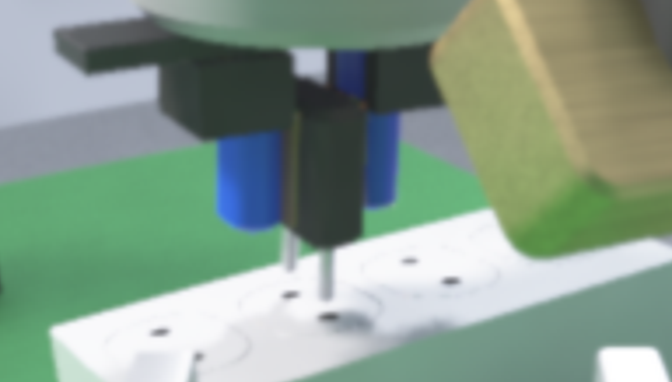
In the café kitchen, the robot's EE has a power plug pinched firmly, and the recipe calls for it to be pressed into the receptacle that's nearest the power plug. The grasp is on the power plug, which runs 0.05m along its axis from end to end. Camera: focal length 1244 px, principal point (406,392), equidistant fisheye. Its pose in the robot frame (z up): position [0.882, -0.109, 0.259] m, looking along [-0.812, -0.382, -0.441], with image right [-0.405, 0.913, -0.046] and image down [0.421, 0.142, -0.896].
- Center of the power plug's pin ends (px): (307,284)

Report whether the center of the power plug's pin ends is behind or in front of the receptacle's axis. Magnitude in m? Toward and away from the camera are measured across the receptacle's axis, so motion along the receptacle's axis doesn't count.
Hard to tell from this view: somewhere between 0.0030 m in front and 0.0070 m behind. A closer look or another angle would help.
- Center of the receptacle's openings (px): (309,305)
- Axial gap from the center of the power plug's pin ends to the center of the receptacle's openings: 0.0057 m

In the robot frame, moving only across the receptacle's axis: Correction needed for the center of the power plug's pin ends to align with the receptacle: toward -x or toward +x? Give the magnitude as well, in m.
0.0003 m -x
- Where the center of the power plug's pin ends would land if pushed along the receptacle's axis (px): (309,305)

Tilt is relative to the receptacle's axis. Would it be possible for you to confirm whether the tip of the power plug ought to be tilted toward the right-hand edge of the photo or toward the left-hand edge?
It ought to be tilted toward the right-hand edge.
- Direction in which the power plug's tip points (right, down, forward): [-0.05, 0.86, 0.50]

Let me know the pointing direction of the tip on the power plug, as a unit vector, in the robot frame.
[-0.02, -0.11, -0.99]
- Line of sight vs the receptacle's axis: 68°

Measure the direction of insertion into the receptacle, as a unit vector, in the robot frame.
[0.00, 0.00, -1.00]

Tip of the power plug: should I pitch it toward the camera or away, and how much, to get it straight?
Toward, 4°
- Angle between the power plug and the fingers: 0°

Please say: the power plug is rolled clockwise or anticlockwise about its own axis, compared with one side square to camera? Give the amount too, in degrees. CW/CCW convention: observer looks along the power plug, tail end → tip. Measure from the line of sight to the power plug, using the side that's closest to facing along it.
29° anticlockwise
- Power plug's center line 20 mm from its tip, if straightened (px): (301,207)
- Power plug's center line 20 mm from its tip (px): (308,209)

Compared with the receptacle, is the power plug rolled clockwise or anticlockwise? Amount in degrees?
2° clockwise

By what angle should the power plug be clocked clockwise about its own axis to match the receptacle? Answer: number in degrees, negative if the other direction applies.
-2
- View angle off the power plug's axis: 65°
